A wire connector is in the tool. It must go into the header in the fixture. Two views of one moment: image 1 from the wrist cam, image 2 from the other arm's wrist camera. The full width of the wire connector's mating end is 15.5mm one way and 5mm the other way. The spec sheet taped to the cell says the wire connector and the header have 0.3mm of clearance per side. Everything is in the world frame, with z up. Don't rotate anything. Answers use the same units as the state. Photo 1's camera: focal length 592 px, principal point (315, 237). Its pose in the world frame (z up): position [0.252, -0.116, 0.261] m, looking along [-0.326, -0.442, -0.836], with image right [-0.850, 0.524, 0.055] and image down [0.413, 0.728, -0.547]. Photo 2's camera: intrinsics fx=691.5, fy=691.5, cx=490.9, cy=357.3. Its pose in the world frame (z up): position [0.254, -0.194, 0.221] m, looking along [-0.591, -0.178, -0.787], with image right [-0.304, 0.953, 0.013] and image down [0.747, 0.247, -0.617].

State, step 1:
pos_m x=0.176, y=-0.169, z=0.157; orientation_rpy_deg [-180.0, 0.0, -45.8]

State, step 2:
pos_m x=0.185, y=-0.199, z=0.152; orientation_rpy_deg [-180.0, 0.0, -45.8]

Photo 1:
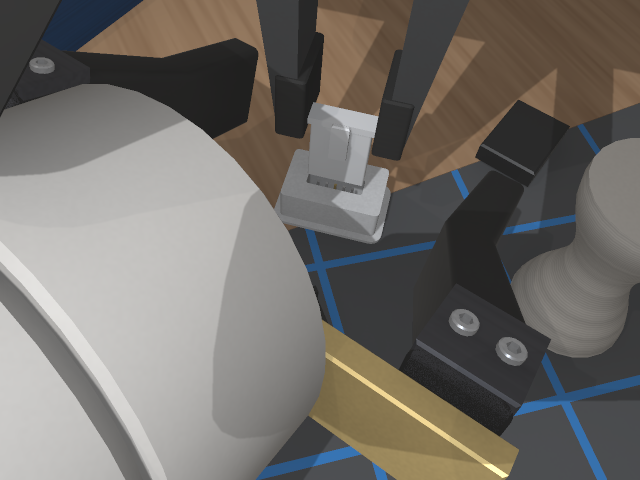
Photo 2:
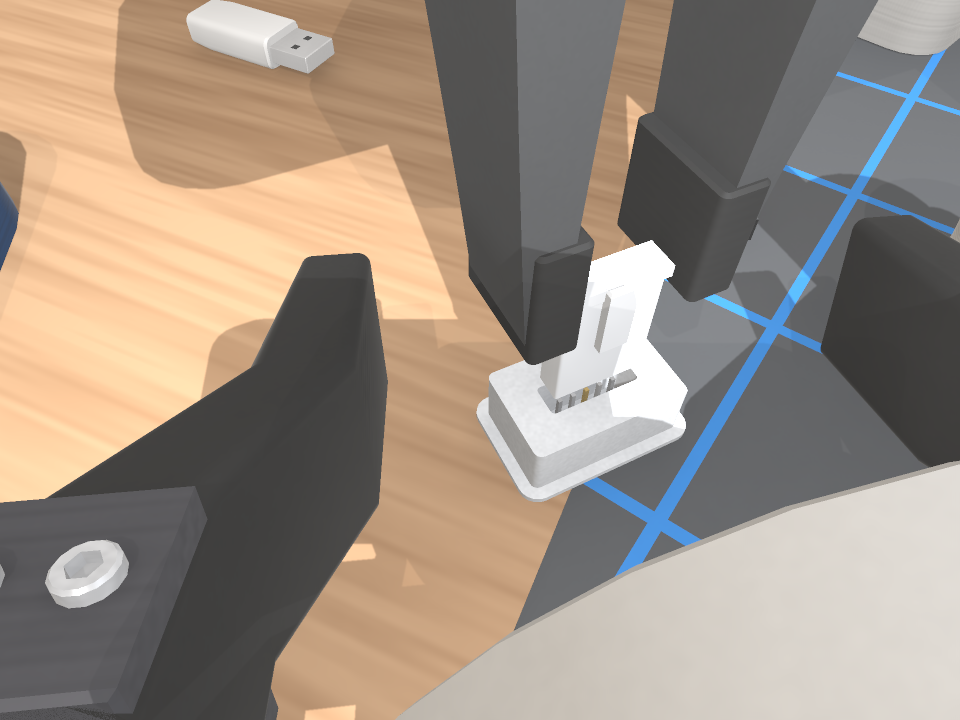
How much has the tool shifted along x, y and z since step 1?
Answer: x=0.009, y=-0.030, z=-0.005
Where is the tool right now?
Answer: x=0.185, y=-0.199, z=0.152
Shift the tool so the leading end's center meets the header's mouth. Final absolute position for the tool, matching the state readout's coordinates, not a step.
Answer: x=0.185, y=-0.199, z=0.149
